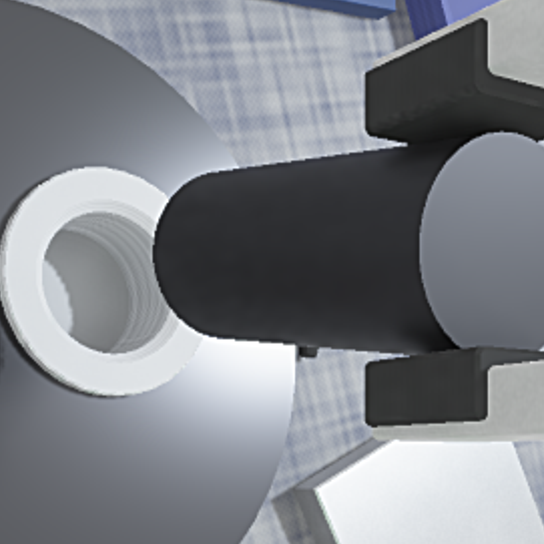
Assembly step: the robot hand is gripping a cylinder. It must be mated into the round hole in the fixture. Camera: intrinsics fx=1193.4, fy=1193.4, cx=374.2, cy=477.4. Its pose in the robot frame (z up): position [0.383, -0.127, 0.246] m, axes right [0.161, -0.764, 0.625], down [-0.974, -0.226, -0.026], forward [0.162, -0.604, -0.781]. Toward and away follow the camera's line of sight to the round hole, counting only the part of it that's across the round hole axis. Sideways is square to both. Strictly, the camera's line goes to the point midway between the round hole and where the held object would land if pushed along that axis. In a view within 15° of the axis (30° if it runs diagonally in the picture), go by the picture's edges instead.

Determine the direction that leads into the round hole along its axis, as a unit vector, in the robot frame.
[0.00, 0.00, -1.00]

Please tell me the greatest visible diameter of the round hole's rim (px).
147

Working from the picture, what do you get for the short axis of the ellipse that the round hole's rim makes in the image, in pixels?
126

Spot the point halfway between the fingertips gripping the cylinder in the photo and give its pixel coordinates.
[426, 257]

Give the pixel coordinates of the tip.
[228, 256]

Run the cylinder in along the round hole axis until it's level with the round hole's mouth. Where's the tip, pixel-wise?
[111, 294]

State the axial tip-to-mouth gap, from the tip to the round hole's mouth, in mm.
43.8

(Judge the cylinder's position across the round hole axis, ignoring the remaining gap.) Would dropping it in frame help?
No

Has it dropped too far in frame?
Yes

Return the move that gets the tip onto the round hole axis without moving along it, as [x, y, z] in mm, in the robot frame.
[2.7, 0.0, 0.0]

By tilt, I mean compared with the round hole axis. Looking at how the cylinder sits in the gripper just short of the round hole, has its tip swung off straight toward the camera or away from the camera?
Its tip has swung 5° away from the camera.

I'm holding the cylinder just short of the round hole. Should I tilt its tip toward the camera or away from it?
Toward the camera.

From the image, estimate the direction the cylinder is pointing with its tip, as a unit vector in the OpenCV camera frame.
[-0.60, -0.13, 0.79]

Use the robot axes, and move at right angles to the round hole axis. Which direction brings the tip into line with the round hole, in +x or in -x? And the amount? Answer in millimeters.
2.7 mm +x

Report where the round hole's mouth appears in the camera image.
[114, 281]

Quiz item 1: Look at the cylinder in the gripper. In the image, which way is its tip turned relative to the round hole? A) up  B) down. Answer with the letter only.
A

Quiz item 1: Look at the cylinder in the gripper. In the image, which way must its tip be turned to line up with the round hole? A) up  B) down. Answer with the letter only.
B

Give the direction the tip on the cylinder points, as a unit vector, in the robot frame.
[0.16, 0.02, -0.99]

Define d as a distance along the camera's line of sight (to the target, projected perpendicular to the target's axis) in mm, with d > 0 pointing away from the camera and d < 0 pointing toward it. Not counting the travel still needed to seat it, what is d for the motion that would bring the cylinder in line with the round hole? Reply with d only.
1.6

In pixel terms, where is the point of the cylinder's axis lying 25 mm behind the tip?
[310, 254]
